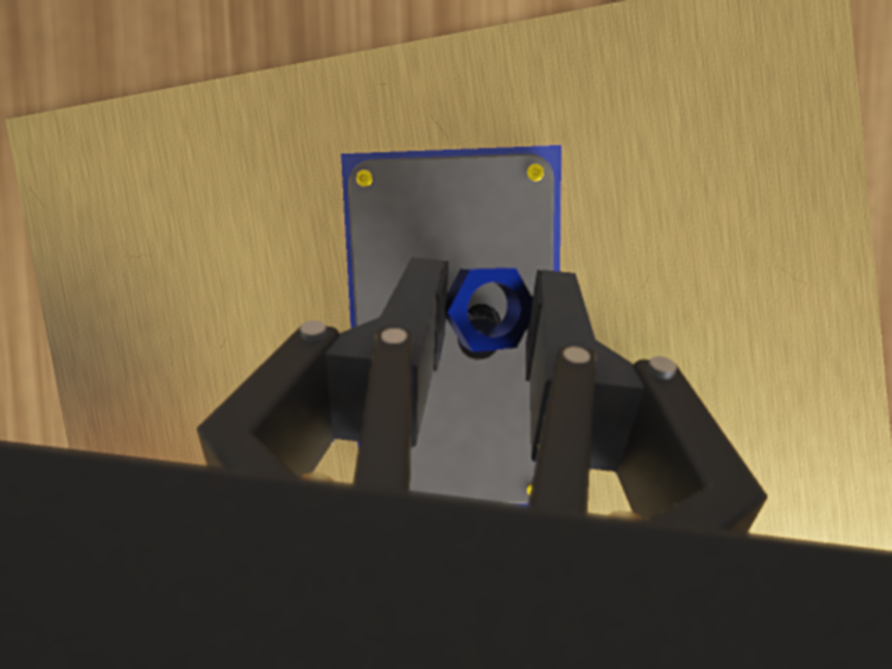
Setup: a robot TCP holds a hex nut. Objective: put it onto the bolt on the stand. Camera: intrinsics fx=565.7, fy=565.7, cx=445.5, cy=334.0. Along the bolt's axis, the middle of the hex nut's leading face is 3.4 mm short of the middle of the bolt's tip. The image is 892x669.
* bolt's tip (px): [479, 338]
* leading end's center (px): [482, 305]
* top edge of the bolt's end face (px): [479, 317]
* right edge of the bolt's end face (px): [501, 339]
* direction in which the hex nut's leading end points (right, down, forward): [-0.21, -0.14, 0.97]
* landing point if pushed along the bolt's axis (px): [482, 304]
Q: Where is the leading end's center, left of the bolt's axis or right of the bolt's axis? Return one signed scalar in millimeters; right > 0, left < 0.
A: 1
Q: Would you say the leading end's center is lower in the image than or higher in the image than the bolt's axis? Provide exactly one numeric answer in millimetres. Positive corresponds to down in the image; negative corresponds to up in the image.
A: -9
